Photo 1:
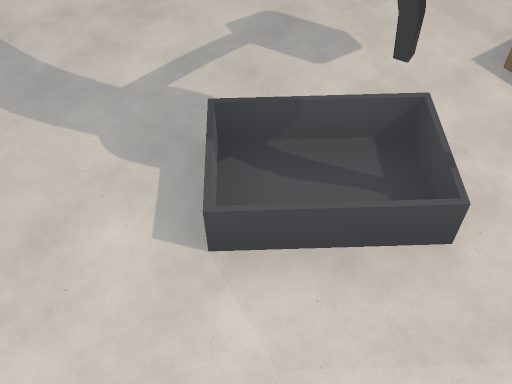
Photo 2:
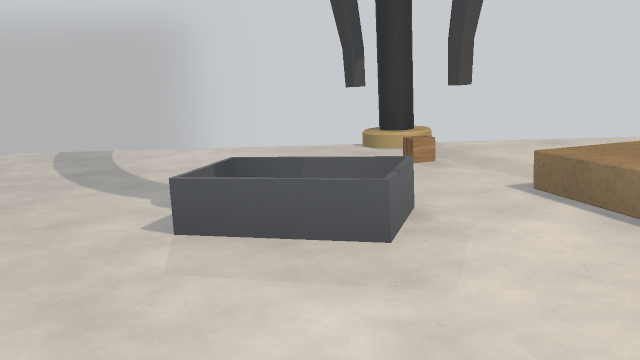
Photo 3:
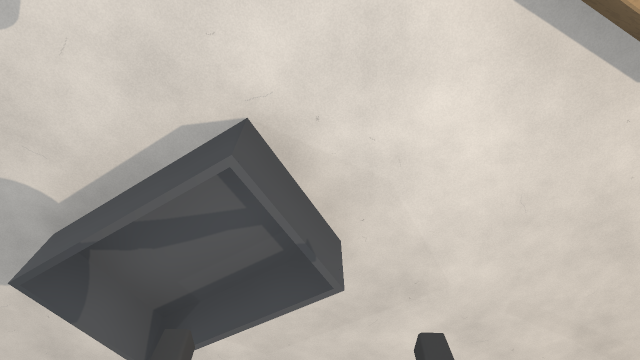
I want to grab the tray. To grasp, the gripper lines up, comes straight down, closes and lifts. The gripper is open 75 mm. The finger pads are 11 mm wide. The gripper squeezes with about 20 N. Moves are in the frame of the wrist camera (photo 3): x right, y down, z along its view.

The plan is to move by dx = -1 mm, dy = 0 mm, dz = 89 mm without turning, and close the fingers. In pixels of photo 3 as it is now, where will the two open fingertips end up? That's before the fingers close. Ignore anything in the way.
[245, 271] and [374, 273]

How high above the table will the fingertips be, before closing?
13 mm

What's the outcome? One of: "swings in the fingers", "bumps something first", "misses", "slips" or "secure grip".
secure grip

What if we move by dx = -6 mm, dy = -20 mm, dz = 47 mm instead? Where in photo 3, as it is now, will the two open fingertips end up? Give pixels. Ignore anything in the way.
[216, 251] and [377, 254]

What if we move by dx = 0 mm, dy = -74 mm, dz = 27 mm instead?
[215, 130] and [398, 134]
